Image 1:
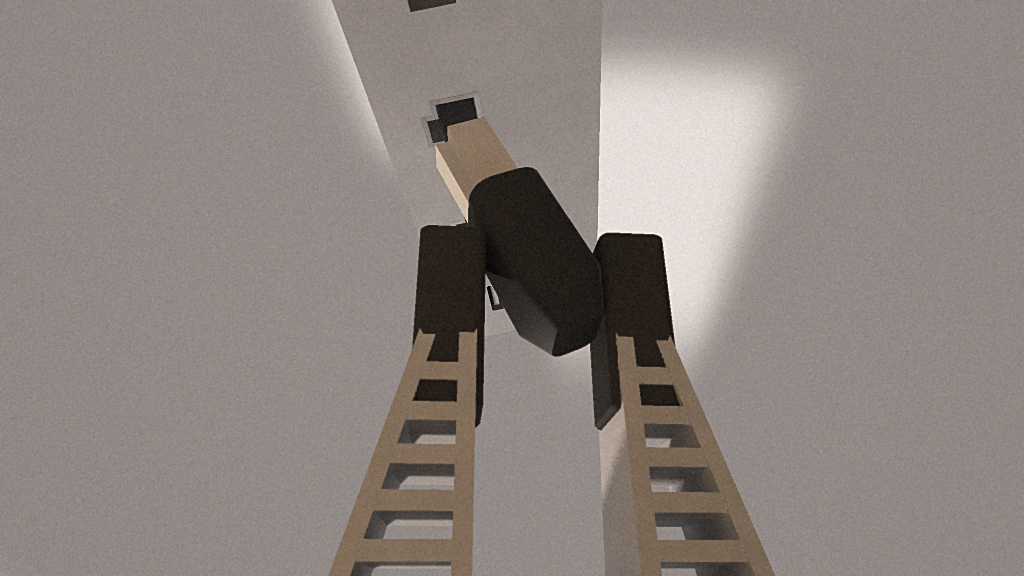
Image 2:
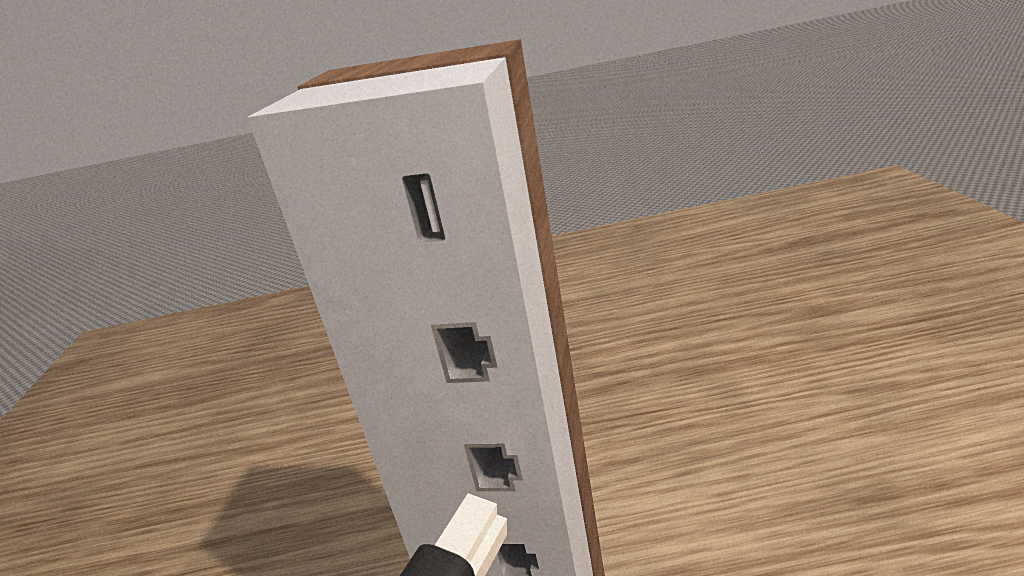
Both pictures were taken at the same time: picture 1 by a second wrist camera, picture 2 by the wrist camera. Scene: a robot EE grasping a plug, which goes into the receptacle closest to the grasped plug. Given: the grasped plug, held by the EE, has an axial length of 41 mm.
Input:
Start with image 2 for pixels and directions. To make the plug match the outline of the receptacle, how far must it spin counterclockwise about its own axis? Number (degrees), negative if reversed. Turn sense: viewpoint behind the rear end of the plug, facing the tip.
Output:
10
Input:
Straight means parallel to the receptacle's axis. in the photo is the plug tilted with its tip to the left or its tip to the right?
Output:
right
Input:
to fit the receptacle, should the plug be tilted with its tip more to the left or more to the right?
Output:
left
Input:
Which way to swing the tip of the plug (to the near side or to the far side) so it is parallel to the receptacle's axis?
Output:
far side
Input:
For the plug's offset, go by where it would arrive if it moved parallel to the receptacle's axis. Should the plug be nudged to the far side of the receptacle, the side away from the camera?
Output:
No
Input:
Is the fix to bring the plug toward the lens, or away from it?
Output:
Toward the lens, 4 mm.
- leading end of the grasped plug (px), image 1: (465,146)
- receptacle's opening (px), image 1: (460,126)
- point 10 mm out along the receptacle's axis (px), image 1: (467,164)
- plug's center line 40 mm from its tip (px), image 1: (575,329)
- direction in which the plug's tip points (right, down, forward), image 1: [-0.43, -0.76, 0.50]
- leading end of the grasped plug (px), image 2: (483,516)
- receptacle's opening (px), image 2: (490,467)
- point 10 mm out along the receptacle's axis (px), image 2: (480,503)
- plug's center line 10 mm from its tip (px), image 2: (461,555)
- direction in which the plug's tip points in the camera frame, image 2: [0.41, -0.47, 0.78]
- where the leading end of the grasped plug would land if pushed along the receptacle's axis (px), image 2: (492,481)
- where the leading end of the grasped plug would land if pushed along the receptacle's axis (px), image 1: (457,109)
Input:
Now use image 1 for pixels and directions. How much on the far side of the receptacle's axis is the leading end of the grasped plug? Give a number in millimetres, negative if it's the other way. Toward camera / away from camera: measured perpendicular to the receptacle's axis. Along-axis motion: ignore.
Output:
-4
